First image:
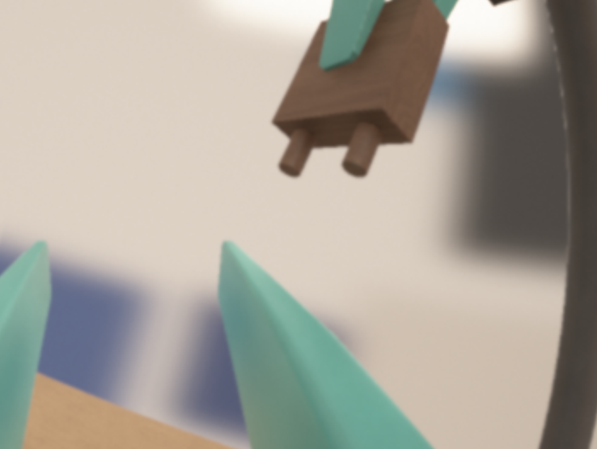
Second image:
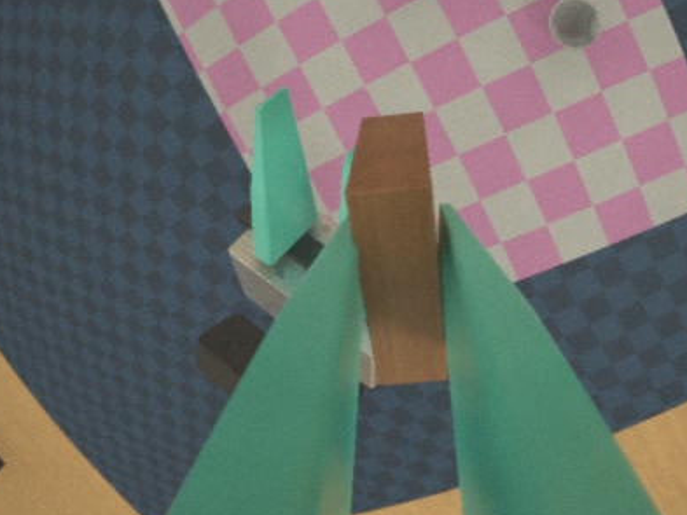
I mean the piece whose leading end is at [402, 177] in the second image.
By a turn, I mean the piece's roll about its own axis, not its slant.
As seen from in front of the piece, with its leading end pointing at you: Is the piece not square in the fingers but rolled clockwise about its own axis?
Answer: Yes
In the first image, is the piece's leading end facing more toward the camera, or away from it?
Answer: Toward
